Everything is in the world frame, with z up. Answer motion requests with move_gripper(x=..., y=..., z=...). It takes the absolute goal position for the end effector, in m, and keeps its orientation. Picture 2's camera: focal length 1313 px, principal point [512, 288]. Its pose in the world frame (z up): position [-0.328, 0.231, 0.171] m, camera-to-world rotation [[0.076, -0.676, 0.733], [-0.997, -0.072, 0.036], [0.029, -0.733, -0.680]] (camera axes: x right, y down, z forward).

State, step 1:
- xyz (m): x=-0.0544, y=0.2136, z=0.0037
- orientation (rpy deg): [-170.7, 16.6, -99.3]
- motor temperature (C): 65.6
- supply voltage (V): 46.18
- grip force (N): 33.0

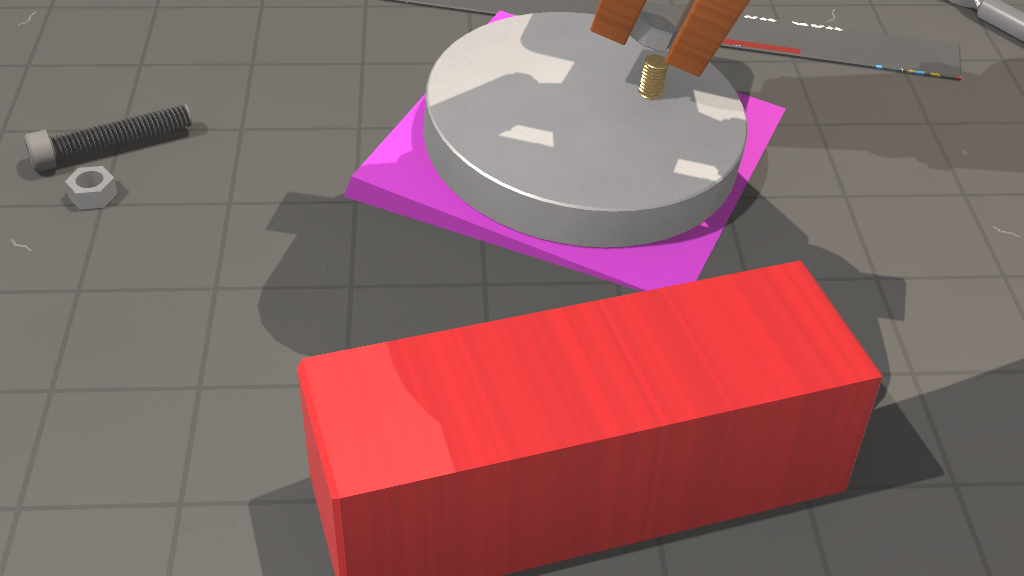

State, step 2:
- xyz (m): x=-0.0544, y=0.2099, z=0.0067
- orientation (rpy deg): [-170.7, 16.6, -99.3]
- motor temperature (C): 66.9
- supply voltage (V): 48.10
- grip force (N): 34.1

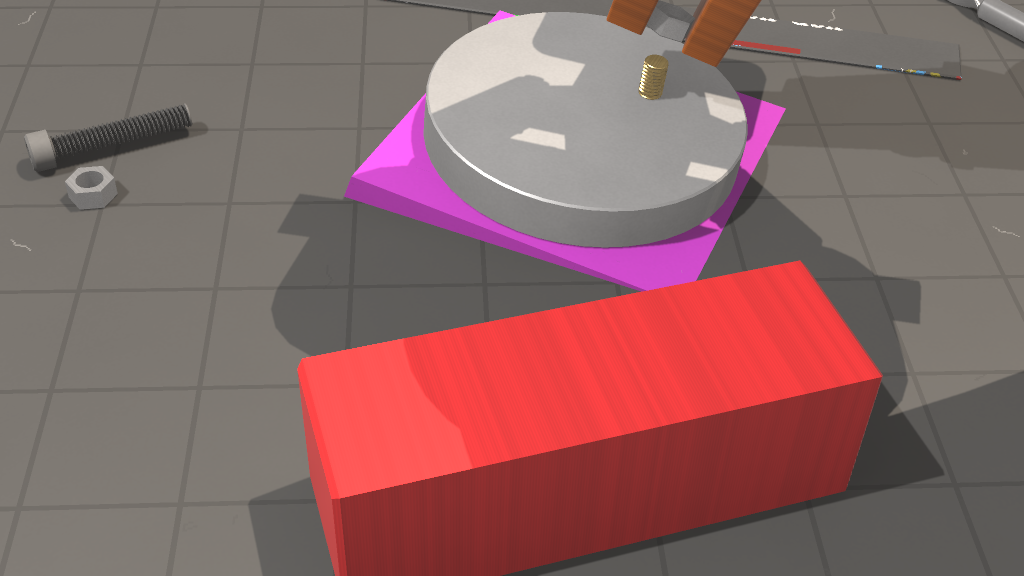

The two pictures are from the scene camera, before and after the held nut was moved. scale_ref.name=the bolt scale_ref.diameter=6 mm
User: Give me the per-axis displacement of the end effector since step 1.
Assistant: x=0.0000, y=-0.0037, z=0.0030
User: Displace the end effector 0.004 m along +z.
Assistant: move_gripper(x=-0.0544, y=0.2099, z=0.0107)
